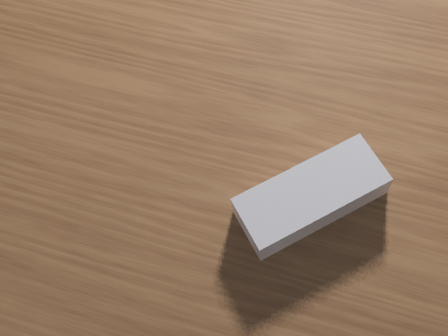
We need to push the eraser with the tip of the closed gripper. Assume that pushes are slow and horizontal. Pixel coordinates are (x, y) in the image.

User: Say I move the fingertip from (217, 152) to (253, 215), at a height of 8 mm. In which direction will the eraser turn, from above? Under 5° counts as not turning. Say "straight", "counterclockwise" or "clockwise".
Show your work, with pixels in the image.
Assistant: In the image, it goes mostly down.
The center of mass is at (311, 195).
The push's line passes left of the center of mass.
Pushing down, left of the center of mass, turns it counterclockwise.
Answer: counterclockwise
